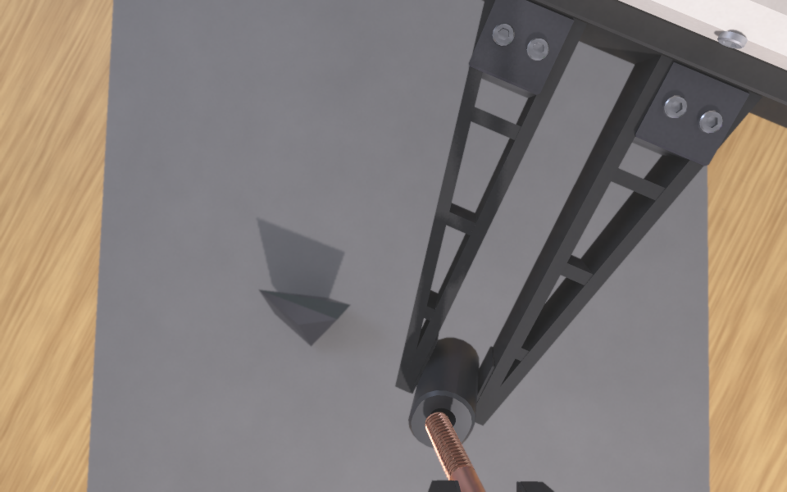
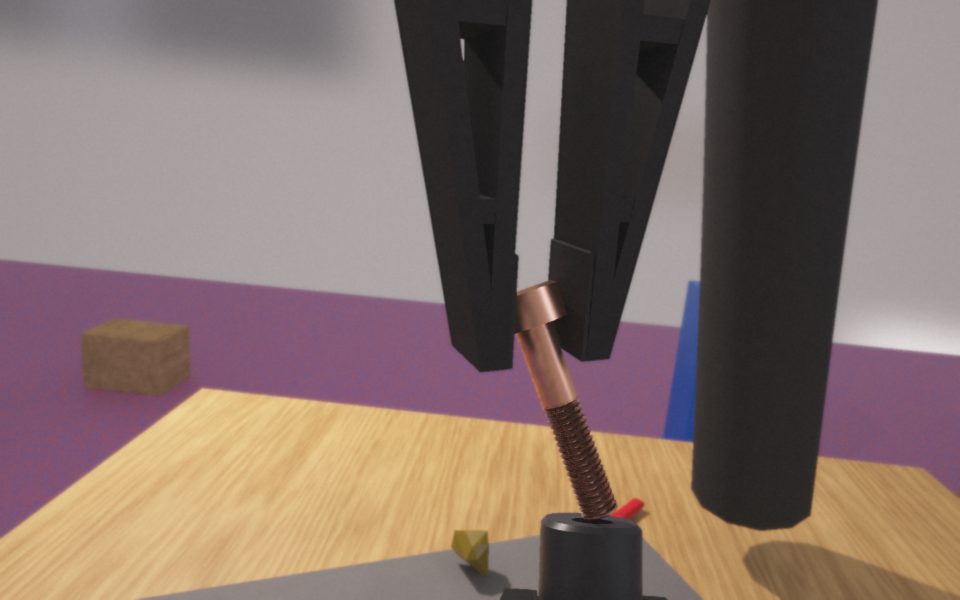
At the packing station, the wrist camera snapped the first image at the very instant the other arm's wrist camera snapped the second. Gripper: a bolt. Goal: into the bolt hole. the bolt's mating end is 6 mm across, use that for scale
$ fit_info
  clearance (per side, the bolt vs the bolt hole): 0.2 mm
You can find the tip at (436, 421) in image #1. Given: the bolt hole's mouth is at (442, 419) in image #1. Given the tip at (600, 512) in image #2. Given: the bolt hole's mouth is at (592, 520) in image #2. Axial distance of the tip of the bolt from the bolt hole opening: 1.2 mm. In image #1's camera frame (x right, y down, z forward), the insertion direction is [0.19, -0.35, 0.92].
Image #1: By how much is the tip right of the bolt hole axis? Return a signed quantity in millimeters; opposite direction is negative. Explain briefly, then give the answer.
Tip at (436, 421), bolt hole at (442, 419)
Gap along the axis ≈ 1.2 mm
Pushed straight in, it lands at (436, 418)
Its miss has a component of 5.9 px left
Scale that way ≈ 4.21 px/mm
Offset = 5.9 / 4.21 = 1.4 mm
=> -1.4

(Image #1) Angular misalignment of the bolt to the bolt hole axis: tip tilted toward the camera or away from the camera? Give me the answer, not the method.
Away

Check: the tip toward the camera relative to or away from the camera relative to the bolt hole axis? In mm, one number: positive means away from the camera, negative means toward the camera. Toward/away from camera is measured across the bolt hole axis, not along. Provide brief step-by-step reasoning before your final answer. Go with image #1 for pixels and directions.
Image #1: tip at (436, 421), bolt hole at (442, 419)
Image #2: tip at (600, 512), bolt hole at (592, 520)
Let g be the gap along the axis, d the offset away from image #1's camera, and s the offset to the right in image #1
s ≈ -1.4 mm
In image #1 it looks 0.9 mm out along the axis: 0.63 g + 0.77 d + 0.01 s = 0.9
In image #2 it looks 1.3 mm out along the axis: 0.99 g + 0.12 d - 0.05 s = 1.3
Solving: g = 1.2 mm, d = 0.2 mm
=> +0.2
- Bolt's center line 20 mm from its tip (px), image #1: (466, 484)
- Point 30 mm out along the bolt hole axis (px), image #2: (595, 327)
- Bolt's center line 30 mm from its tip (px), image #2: (534, 329)
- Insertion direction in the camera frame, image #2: [-0.05, 0.98, -0.19]
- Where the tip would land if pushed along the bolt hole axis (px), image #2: (600, 520)

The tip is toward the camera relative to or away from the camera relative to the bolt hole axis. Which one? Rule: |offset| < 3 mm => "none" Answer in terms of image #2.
none
